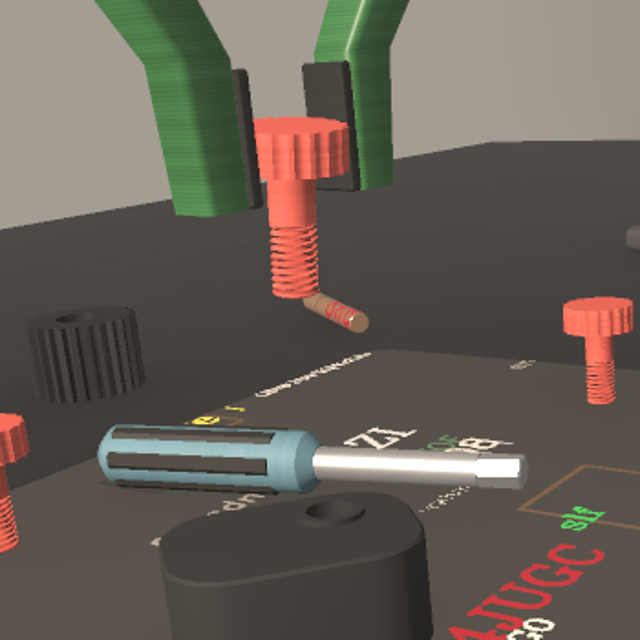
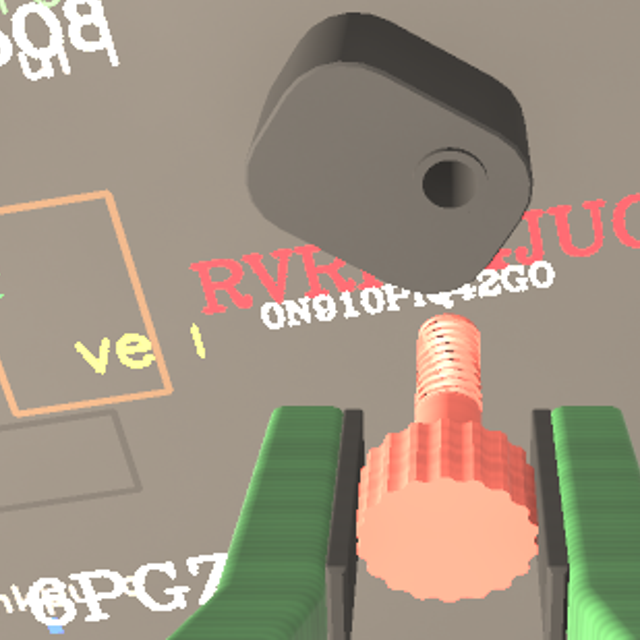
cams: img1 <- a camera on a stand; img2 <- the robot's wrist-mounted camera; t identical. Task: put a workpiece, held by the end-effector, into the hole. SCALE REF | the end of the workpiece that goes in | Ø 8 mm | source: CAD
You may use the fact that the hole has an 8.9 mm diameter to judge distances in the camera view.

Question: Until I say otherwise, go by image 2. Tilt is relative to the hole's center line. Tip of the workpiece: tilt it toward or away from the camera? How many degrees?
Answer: Away, 7°

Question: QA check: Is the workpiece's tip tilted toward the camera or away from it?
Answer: The tip is tilted 7° toward the camera.

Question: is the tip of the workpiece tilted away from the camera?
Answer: no

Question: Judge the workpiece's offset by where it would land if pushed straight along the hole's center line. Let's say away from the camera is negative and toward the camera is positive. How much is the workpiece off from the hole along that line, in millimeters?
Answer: +3 mm

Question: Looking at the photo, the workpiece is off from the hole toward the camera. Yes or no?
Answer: Yes

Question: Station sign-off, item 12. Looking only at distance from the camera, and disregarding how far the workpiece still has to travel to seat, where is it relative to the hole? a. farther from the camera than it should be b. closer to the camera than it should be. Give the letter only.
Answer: b
